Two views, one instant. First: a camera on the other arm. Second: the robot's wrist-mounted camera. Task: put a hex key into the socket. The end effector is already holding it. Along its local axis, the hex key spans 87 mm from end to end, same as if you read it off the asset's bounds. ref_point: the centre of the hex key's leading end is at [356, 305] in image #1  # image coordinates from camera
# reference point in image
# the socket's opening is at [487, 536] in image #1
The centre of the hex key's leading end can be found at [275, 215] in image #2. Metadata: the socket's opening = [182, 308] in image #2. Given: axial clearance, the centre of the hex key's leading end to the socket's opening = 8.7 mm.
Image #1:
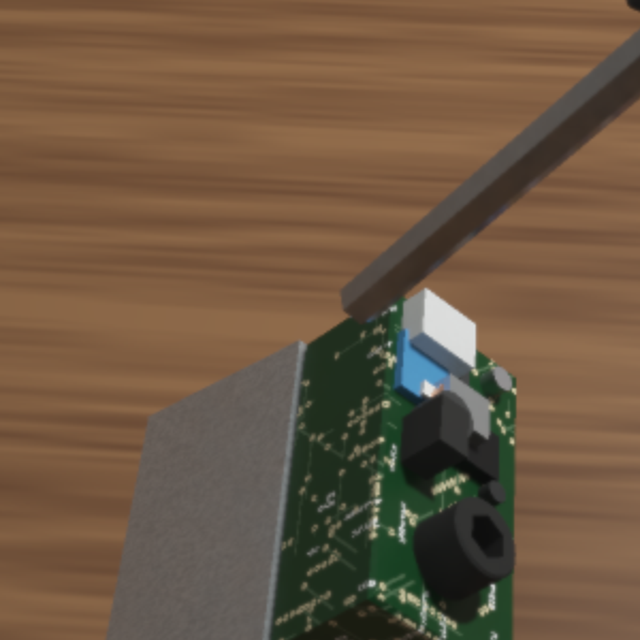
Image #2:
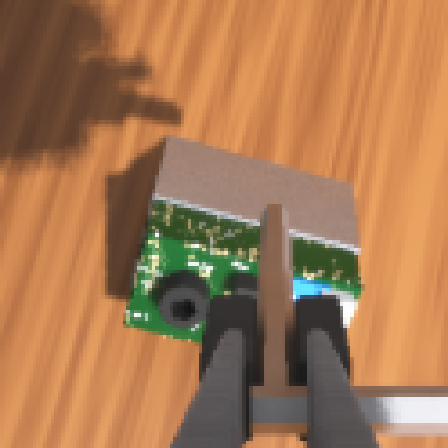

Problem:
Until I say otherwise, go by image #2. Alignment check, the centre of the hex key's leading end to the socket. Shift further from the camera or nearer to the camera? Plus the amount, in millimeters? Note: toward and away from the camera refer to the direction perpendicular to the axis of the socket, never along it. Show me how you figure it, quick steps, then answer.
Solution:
Image #2: tip at [275, 215], socket at [182, 308]
Image #1: tip at [356, 305], socket at [487, 536]
Let g be the gap along the axis, d the offset away from image #2's camera, and s the offset to the right in image #2
s ≈ 19.1 mm
In image #2 it looks -22.0 mm out along the axis: 0.54 g + 0.84 d - 0.07 s = -22.0
In image #1 it looks -1.1 mm out along the axis: 0.83 g + 0.47 d + 0.31 s = -1.1
Solving: g = 8.6 mm, d = -30.1 mm
Answer: further, 30.1 mm
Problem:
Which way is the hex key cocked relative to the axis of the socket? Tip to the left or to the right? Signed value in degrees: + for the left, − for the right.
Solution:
-2
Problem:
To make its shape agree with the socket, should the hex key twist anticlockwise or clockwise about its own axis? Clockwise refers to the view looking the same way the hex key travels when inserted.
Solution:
clockwise
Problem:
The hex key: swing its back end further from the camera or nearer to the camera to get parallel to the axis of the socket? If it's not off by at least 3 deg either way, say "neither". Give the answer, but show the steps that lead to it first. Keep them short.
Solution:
If it were straight, the hex key would be seen about 26° from end-on
It's seen about 17° from end-on
Its back end leans 26 - 17 = 9° nearer to the camera, so its tip points further from the camera
Answer: further
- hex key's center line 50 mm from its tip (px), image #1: [621, 80]
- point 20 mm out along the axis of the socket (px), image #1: [604, 474]
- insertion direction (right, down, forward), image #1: [-0.69, 0.47, 0.56]
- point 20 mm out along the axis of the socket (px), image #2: [175, 359]
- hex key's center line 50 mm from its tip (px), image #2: [275, 305]
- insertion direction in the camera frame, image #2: [-0.01, -0.42, 0.91]
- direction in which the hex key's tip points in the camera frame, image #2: [0.01, -0.26, 0.97]
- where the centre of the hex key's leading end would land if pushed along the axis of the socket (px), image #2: [274, 197]
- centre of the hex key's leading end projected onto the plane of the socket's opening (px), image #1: [309, 337]
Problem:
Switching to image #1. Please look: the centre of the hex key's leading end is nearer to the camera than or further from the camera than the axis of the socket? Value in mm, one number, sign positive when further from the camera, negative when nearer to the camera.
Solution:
-11.9
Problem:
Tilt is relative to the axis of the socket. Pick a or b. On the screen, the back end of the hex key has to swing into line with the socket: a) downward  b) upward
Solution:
a
